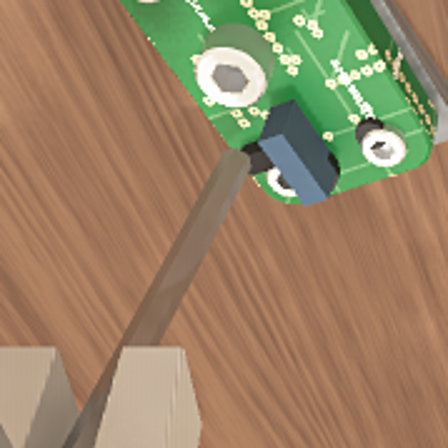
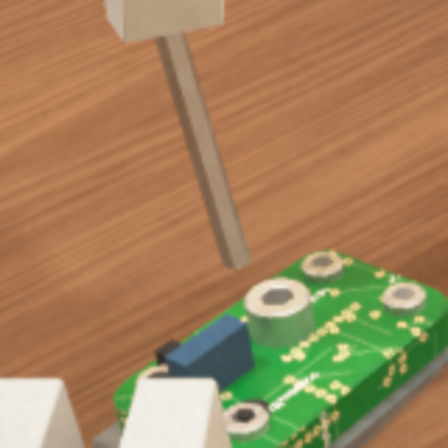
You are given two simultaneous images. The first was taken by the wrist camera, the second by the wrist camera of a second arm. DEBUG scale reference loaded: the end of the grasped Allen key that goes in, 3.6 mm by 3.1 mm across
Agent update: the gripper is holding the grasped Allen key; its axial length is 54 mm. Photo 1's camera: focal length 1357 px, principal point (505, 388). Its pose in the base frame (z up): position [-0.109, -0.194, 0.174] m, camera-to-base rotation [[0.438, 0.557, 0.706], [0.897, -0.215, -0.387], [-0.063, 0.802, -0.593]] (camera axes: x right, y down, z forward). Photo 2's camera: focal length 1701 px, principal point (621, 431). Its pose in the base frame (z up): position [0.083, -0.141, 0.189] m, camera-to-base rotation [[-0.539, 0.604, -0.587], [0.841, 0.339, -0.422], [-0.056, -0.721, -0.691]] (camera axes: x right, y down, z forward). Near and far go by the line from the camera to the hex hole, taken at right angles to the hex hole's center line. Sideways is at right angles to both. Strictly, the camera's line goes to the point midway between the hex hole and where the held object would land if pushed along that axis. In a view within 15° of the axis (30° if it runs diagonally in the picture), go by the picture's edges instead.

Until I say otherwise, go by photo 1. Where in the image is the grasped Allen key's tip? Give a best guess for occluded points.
(238, 157)
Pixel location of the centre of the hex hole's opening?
(229, 80)
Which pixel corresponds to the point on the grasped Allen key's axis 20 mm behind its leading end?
(171, 283)
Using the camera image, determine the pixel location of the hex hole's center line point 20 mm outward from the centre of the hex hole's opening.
(184, 190)
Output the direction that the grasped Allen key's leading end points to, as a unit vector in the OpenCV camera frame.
[0.24, -0.77, 0.59]
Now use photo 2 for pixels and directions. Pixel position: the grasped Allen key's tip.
(237, 263)
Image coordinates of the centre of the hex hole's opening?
(277, 295)
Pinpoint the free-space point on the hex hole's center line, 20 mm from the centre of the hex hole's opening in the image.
(255, 158)
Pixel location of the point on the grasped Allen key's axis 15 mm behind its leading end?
(204, 153)
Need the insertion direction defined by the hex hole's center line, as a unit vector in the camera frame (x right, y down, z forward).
[0.00, 0.78, 0.63]
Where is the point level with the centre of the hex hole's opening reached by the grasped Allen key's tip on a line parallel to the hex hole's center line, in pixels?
(246, 315)
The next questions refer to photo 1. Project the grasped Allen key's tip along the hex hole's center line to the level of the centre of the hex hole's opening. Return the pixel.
(253, 116)
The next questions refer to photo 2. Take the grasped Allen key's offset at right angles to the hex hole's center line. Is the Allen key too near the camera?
Yes
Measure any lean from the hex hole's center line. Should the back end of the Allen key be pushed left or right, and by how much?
Right, 6°
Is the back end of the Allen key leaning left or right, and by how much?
Left, 6°
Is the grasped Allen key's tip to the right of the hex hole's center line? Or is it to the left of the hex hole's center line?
left
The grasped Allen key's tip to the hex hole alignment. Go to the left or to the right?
right
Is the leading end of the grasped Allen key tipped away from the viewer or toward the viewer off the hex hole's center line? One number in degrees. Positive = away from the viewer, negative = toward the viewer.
-6
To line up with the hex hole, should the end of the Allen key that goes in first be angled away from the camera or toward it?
away
